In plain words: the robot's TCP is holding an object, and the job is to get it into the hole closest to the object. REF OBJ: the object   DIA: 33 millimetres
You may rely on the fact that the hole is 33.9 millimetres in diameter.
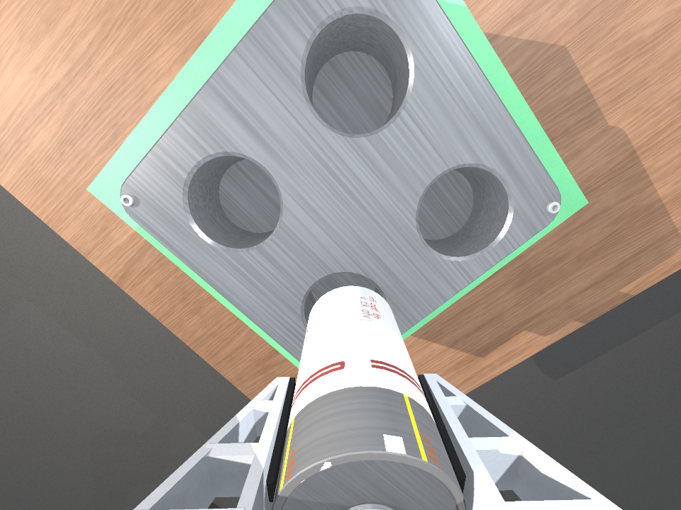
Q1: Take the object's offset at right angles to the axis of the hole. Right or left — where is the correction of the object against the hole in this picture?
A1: Left

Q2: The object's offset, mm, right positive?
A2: 2 mm
